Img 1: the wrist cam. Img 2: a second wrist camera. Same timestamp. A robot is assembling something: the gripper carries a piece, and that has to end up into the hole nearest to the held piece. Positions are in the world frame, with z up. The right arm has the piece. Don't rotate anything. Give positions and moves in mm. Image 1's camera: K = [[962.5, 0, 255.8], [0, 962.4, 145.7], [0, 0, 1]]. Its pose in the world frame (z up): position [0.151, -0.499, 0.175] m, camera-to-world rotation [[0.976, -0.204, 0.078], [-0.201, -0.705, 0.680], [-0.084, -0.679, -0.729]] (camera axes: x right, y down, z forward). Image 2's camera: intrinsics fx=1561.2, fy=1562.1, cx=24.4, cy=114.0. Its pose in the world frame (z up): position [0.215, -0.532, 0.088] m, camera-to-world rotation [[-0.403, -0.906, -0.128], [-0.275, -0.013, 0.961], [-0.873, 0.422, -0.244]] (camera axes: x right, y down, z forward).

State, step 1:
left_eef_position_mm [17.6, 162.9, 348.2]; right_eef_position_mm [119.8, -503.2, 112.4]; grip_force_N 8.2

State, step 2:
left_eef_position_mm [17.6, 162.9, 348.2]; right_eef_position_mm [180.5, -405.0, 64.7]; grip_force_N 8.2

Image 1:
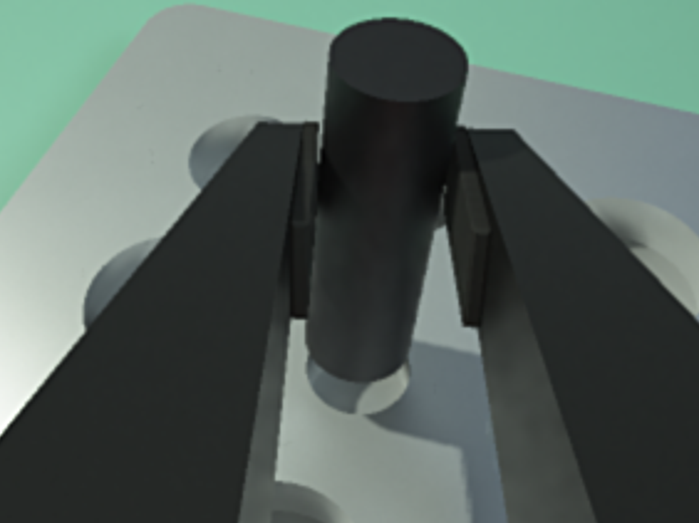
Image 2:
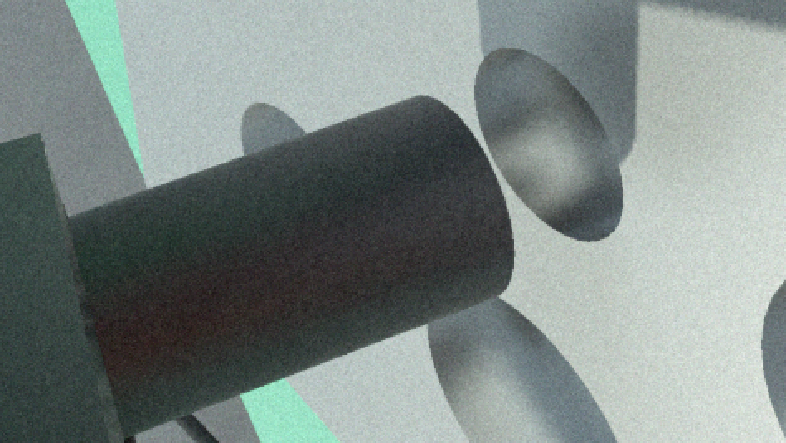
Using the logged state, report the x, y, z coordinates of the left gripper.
[17.6, 162.9, 348.2]

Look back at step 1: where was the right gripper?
[119.8, -503.2, 112.4]
